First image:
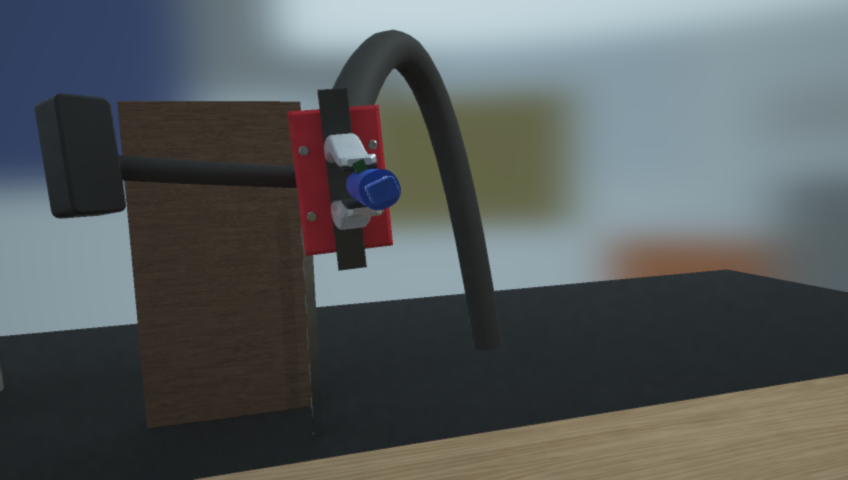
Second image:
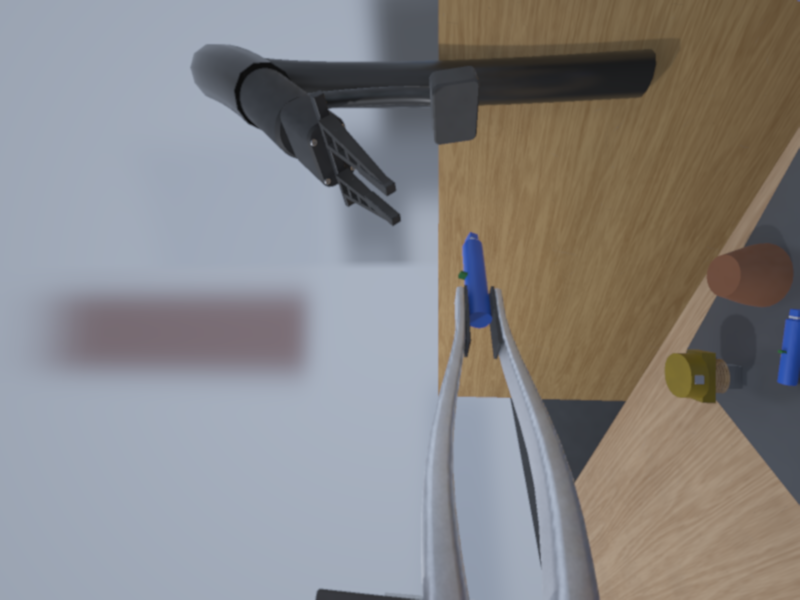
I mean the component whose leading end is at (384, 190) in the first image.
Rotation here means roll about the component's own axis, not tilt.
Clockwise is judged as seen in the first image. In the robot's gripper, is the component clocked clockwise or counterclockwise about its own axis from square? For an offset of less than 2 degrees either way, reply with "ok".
Counterclockwise

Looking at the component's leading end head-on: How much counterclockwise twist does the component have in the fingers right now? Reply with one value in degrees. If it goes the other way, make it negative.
19
